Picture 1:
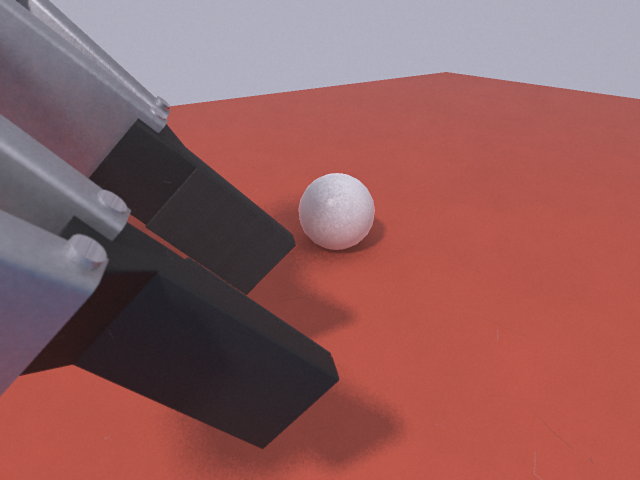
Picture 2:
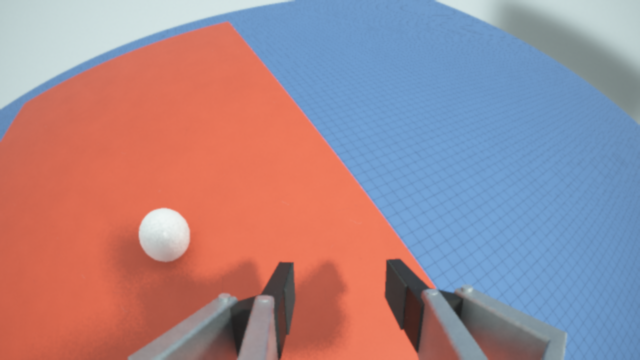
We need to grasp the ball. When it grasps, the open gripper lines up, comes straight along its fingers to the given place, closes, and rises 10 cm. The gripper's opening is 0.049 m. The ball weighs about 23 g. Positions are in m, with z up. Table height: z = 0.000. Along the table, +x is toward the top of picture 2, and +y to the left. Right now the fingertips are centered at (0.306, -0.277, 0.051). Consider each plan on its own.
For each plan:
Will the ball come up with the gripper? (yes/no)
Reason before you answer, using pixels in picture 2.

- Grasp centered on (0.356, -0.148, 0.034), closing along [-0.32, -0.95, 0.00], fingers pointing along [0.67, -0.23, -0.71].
Open fingertips: (142, 210) and (186, 230)
Their height above the table: 0.034 m
Way in: clear.
The fingers overlap it by 0.016 m from their tips.
Width at the pads: 0.039 m
Once gripped, the pads press on it about 10° from head-on.
Weight: about 23 g
Center of mass: (164, 235)
The pads can hold that.
Answer: yes

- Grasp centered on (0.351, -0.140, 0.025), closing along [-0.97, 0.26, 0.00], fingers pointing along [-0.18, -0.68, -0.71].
Open fingertips: (143, 256) and (173, 206)
Their height above the table: 0.025 m
Way in: clear.
The fingers overlap it by 0.015 m from their tips.
Width at the pads: 0.039 m
Once gripped, the pads press on it about 15° from head-on.
Weight: about 23 g
Center of mass: (164, 235)
The pads can hold that.
Answer: yes

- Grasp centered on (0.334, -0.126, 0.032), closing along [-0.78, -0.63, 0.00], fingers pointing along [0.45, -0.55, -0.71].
Open fingertips: (126, 221) and (141, 267)
Their height above the table: 0.032 m
Way in: clear.
Between the pads: nothing. They close 0.004 m short of it.
Answer: no

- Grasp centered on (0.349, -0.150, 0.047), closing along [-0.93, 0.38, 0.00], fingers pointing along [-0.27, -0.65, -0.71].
Open fingertips: (135, 243) and (175, 192)
Their height above the table: 0.047 m
Way in: clear.
The fingers overlap it by 0.003 m from their tips.
They meet a corner or a slope.
That's too steep for friction to hold.
Answer: no

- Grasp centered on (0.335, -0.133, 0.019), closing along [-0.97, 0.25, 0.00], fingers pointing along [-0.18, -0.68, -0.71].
Open fingertips: (134, 278) and (163, 227)
Their height above the table: 0.019 m
Way in: a finger hits the ball at (149, 214).
Answer: no
